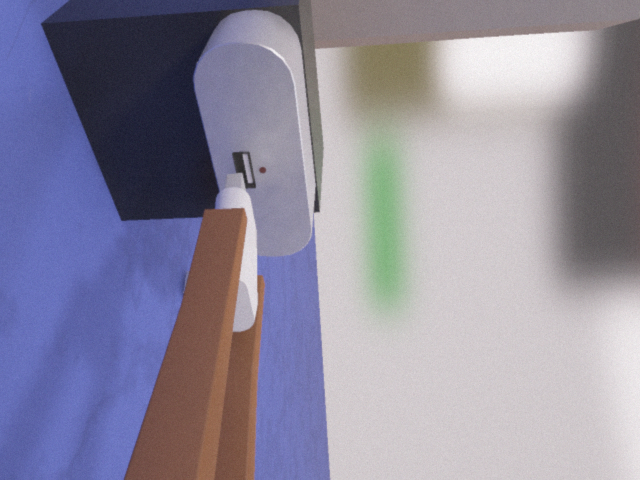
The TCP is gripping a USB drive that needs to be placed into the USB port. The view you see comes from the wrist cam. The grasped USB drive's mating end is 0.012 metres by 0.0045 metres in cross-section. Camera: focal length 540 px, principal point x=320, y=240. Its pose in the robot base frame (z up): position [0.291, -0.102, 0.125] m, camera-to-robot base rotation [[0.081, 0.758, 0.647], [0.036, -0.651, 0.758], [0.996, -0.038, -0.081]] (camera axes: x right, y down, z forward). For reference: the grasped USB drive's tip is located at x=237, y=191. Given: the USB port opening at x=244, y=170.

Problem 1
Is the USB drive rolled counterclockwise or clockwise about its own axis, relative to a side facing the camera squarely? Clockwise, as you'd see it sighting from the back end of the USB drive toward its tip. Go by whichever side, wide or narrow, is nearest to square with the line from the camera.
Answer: Counterclockwise
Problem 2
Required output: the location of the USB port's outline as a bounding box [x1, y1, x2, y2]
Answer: [231, 151, 256, 189]
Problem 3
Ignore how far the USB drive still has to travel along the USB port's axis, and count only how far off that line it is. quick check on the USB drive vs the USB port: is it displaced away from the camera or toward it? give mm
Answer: away from the camera, 3.1 mm
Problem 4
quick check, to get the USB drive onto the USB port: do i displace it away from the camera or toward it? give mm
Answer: toward the camera, 3.1 mm
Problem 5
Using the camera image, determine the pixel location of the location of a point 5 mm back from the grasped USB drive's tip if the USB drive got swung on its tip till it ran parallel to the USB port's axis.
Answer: x=235, y=202
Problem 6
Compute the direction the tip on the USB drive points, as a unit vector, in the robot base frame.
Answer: [0.04, 0.99, -0.14]
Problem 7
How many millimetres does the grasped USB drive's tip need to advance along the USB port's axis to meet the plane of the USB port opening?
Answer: 6.3 mm
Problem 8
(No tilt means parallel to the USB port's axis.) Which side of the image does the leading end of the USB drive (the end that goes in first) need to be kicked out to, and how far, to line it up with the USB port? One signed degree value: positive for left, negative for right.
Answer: -7°
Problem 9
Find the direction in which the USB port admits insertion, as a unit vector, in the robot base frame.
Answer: [0.00, 1.00, 0.00]
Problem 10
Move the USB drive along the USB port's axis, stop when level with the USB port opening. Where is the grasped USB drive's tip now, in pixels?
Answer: x=241, y=178
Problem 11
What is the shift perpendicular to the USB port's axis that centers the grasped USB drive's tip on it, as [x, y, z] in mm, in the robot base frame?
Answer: [-2.8, 0.0, 1.4]
